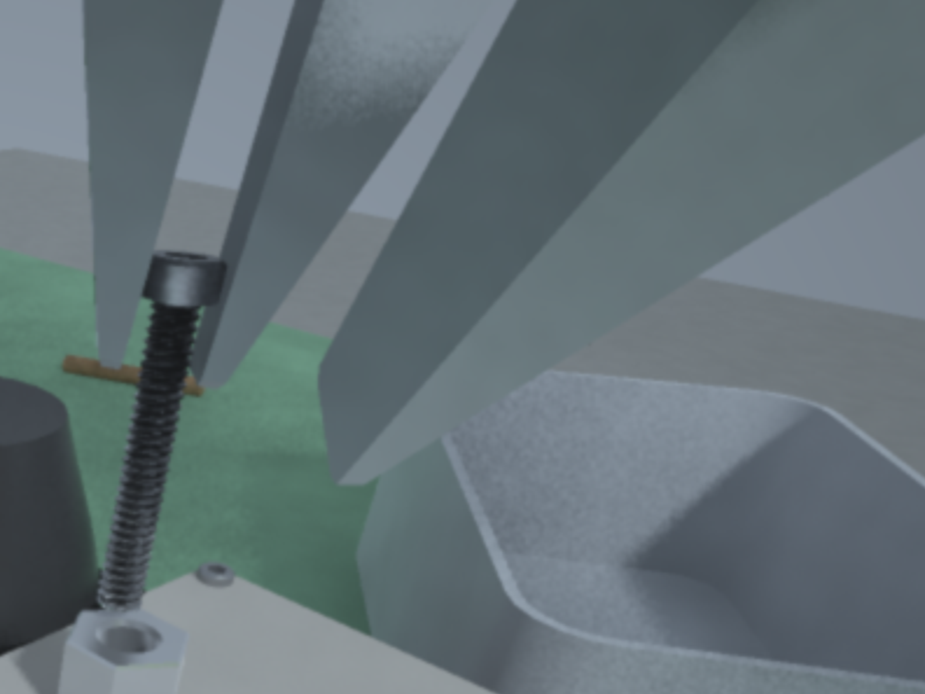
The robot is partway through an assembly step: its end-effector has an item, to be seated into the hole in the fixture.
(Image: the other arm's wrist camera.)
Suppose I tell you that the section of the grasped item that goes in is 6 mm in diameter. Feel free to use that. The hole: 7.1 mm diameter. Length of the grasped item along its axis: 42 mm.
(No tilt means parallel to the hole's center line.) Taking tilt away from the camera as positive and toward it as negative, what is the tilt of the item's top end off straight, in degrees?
+5°
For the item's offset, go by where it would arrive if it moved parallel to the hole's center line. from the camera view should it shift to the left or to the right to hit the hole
to the right
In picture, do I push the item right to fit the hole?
Yes
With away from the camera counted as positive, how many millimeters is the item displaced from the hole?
4.6 mm
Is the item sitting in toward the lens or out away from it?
out
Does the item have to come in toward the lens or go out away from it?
in
